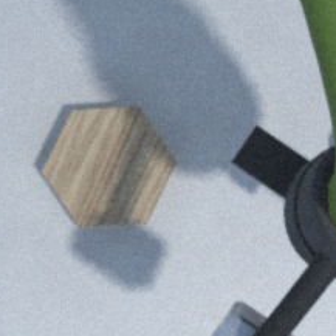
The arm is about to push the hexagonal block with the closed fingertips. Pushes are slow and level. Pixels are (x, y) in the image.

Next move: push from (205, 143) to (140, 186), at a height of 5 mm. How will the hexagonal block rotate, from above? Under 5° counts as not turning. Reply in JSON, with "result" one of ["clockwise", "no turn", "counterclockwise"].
{"result": "clockwise"}
